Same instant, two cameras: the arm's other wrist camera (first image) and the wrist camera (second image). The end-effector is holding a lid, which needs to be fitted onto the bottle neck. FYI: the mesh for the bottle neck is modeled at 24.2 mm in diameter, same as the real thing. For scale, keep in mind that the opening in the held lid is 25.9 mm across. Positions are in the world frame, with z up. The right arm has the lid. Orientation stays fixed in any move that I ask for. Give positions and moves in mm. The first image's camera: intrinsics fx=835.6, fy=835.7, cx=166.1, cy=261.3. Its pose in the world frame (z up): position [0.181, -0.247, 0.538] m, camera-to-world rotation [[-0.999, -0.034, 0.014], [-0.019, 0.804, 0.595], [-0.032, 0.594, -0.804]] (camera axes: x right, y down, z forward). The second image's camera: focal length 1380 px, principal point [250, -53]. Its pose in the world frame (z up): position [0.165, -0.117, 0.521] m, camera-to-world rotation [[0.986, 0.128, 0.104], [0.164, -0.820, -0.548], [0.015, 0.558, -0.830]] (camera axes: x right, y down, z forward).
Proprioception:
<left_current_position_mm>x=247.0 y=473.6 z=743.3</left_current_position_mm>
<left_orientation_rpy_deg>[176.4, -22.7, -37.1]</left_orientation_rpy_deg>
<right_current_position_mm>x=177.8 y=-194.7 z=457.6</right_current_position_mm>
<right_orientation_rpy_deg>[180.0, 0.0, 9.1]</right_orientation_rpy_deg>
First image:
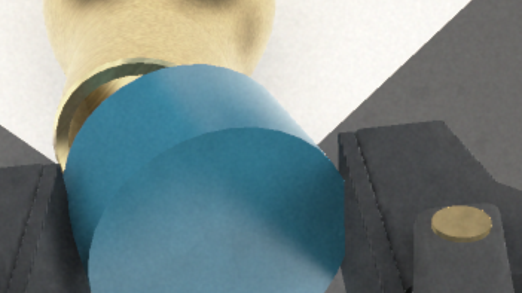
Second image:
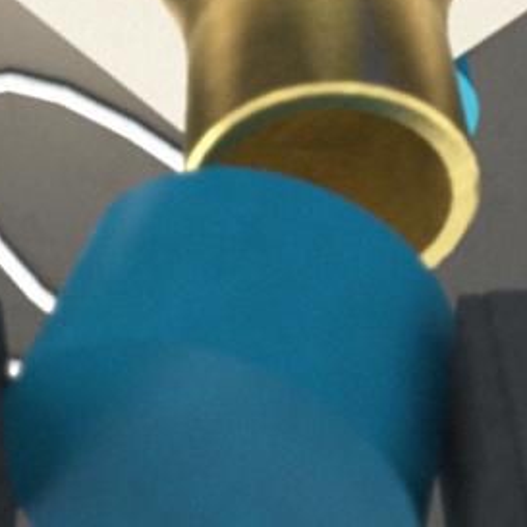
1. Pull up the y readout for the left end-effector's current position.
473.6 mm

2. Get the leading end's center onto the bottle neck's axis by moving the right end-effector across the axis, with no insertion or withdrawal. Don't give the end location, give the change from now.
x=5.2 y=1.7 z=0.0

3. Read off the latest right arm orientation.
[180.0, 0.0, 9.1]
